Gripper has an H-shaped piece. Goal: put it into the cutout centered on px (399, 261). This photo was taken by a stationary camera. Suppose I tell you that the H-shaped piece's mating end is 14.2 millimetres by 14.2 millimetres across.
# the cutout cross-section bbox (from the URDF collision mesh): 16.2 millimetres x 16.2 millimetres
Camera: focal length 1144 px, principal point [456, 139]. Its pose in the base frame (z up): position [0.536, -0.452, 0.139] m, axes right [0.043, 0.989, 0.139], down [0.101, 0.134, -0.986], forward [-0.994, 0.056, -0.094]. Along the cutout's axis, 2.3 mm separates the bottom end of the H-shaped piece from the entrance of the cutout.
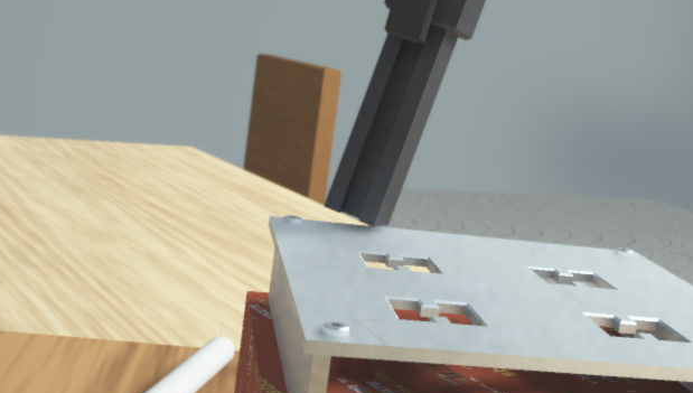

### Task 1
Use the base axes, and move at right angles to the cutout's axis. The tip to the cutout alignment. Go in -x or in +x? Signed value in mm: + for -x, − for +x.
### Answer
-40
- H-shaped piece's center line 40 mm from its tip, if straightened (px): [376, 64]
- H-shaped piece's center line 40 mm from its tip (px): [409, 72]
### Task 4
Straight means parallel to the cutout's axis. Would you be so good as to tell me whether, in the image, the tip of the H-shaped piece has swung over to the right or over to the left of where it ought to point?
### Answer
It has swung 13° over to the left.
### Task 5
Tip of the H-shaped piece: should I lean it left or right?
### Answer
Right.
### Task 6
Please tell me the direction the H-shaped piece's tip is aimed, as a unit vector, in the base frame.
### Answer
[0.05, -0.22, -0.97]
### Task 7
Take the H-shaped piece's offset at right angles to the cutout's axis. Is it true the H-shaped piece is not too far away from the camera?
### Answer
No
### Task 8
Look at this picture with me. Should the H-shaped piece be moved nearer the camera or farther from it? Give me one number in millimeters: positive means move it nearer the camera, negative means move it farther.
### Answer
+40 mm
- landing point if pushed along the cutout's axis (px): [355, 224]
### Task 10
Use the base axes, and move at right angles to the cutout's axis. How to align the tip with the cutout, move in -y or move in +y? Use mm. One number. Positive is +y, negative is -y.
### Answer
12
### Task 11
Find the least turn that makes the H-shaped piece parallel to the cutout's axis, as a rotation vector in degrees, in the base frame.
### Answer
[13, 3, 0]
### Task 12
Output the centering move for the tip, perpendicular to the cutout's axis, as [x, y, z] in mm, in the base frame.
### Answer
[39.7, 11.8, 0.0]
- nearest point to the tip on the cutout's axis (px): [400, 251]
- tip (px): [356, 216]
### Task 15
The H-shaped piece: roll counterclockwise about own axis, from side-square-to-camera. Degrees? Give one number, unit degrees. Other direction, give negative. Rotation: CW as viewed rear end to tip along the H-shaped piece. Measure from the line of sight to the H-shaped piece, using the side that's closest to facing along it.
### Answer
-16
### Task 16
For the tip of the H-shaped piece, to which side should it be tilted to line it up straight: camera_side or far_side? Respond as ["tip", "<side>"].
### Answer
["tip", "far_side"]
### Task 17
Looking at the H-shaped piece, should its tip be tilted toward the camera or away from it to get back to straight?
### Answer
away
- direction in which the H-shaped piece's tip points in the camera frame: [-0.35, 0.94, 0.03]
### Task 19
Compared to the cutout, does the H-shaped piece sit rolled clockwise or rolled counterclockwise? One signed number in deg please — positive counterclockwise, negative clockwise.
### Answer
-26
